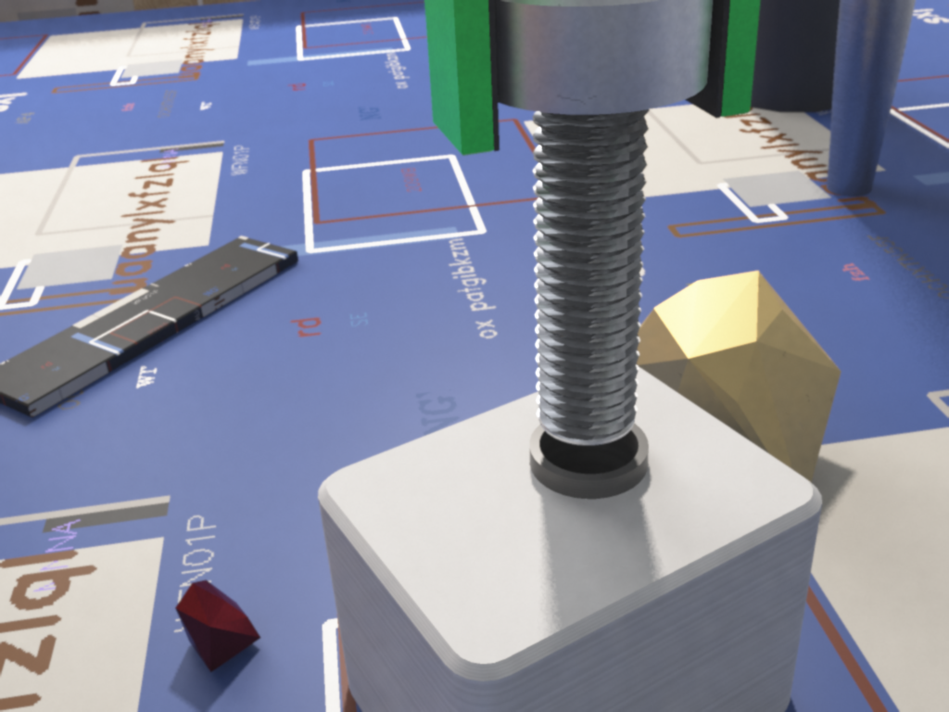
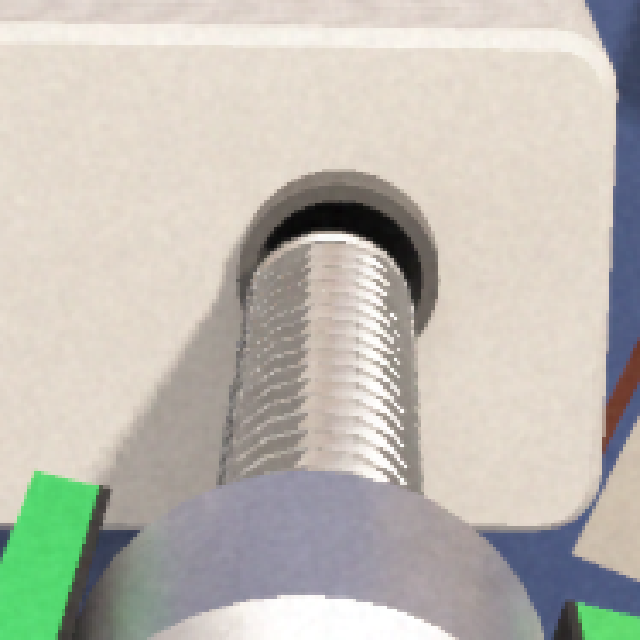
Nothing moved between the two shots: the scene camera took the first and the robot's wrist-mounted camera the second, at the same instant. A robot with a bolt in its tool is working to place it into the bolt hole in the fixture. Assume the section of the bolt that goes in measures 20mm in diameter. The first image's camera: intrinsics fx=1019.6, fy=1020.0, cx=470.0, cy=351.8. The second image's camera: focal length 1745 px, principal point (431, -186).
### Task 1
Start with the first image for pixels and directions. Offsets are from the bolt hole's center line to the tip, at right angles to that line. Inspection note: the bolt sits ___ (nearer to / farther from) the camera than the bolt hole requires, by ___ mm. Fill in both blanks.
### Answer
Nearer to, 0.8 mm
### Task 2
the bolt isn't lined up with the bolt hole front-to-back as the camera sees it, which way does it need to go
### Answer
back, away from the camera
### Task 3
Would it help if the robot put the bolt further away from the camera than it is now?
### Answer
Yes
